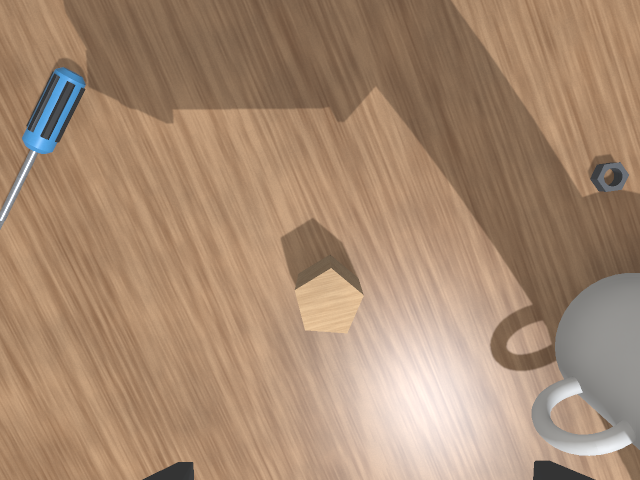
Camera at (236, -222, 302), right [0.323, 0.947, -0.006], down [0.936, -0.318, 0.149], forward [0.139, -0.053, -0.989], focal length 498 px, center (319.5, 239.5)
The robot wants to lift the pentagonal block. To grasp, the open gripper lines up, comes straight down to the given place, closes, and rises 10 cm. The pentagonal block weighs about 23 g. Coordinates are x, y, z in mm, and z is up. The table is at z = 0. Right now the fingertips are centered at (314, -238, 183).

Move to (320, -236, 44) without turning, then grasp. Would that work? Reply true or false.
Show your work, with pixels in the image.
Open fingertips: (267, 322) and (431, 322)
Their height above the table: 44 mm
Way in: clear.
Between the pads: nothing. They close 2 mm short of it.
Answer: false

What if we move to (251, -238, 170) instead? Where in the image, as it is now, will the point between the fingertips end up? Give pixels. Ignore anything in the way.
(286, 236)

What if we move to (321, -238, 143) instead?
(360, 418)

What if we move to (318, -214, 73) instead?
(394, 323)

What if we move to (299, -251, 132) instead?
(304, 358)
